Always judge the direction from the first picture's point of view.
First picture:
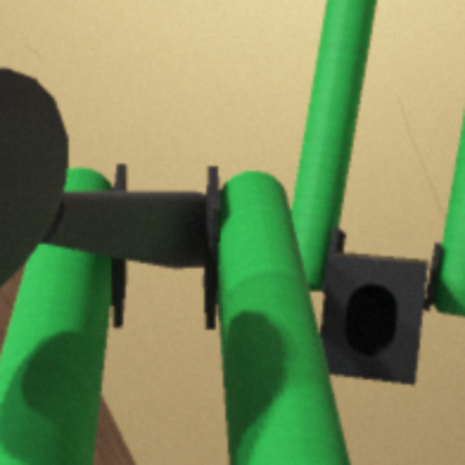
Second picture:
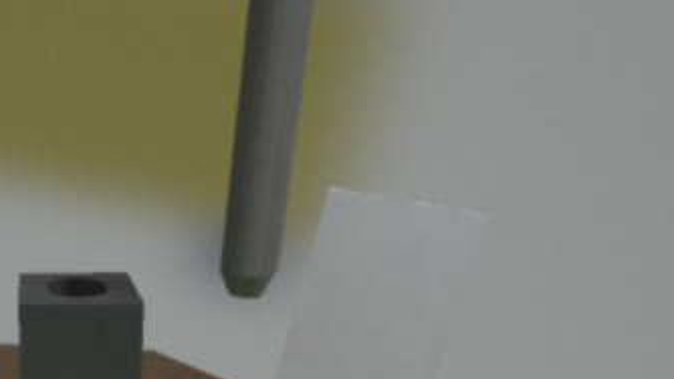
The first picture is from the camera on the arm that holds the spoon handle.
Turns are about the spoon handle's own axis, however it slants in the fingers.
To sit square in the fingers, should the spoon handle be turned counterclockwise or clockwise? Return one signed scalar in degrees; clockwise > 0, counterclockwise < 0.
-27
